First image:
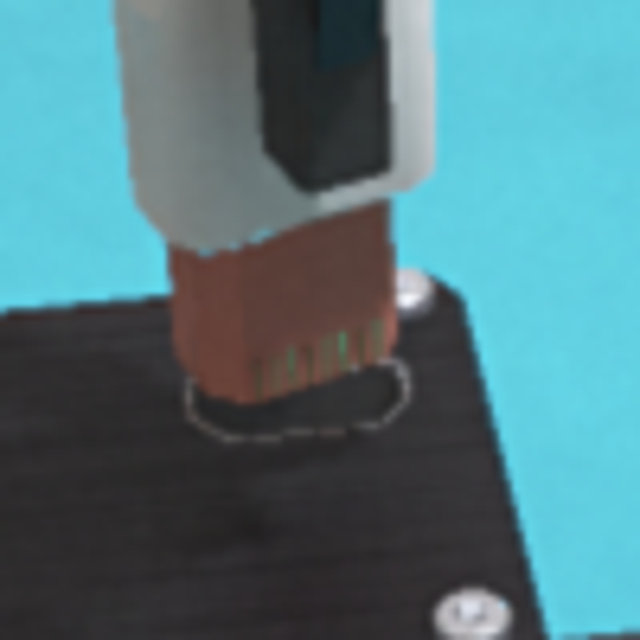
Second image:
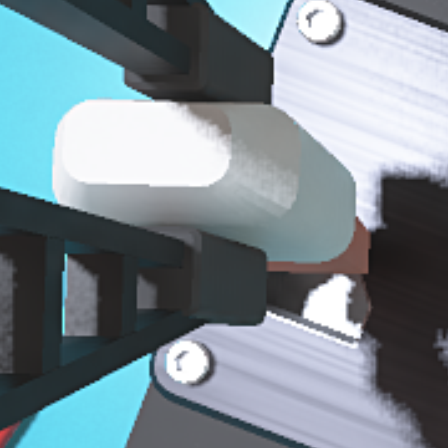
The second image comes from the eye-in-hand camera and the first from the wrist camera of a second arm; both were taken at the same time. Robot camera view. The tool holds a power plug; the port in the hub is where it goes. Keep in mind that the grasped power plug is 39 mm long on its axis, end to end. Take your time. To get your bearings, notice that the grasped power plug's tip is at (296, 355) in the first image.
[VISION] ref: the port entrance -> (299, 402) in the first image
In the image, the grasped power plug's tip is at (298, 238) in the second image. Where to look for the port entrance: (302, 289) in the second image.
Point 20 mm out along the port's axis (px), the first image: (283, 170)
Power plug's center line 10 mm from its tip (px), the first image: (289, 243)
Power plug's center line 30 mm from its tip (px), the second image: (192, 171)
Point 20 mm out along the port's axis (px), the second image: (235, 272)
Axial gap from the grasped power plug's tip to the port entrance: 8 mm
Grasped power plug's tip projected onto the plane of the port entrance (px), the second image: (321, 246)
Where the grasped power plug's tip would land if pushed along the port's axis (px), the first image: (302, 444)

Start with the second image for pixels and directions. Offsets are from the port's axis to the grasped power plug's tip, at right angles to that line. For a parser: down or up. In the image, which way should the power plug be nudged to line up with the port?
down

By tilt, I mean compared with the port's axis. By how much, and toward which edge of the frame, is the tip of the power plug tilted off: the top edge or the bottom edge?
5° toward the bottom edge

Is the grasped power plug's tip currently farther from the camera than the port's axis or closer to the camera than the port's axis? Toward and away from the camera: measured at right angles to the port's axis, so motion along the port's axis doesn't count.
Closer

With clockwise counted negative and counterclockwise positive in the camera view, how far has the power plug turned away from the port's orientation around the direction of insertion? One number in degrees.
+19°

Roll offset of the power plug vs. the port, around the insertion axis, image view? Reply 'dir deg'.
ccw 19
